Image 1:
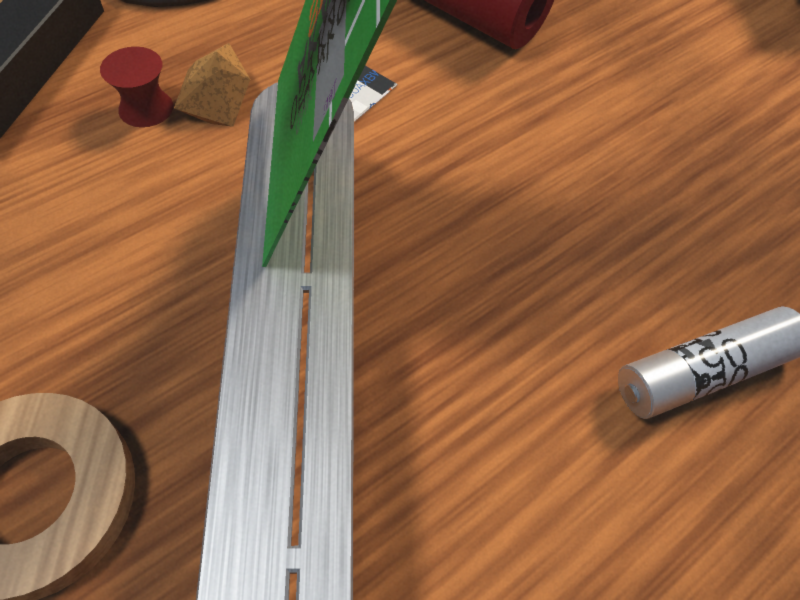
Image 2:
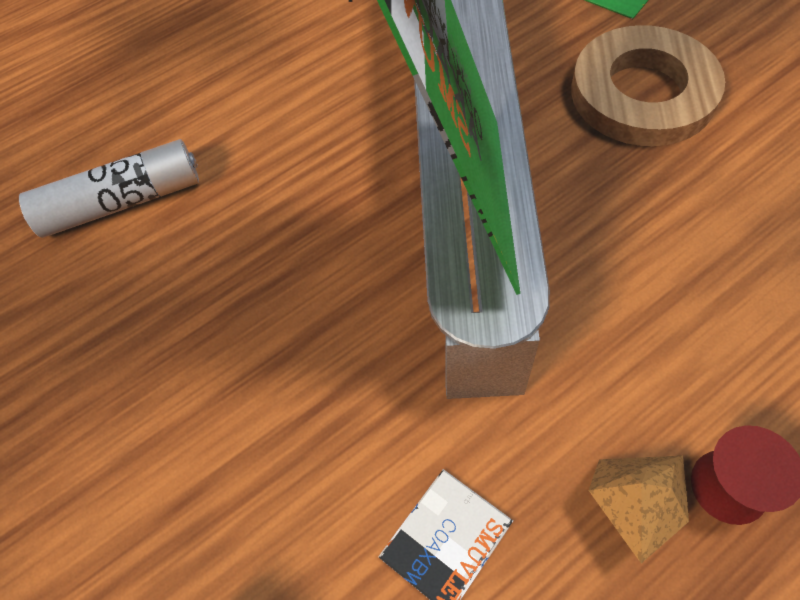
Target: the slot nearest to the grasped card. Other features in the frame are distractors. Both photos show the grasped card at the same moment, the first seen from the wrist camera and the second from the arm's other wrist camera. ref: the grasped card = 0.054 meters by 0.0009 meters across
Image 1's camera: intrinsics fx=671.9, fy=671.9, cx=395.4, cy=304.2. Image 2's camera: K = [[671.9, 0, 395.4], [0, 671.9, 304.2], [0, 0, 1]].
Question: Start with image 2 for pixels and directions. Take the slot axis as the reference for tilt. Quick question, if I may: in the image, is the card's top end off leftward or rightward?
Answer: It is off 19.8° leftward.
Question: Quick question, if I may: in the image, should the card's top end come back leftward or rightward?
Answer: It should come back 19.8° rightward.
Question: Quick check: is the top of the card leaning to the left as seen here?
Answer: Yes.
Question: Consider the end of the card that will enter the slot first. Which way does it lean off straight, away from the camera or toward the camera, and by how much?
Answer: Toward the camera, 3.3°
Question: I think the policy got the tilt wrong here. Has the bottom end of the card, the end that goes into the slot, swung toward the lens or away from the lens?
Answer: toward
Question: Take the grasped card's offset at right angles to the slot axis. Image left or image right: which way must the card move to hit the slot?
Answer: Image left
